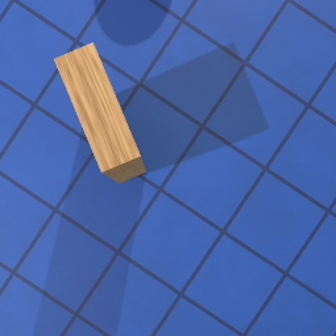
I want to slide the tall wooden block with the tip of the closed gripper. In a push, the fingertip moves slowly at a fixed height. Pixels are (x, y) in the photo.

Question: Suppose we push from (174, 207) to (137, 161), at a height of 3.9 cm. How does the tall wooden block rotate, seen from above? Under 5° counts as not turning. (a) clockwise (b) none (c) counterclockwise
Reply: b
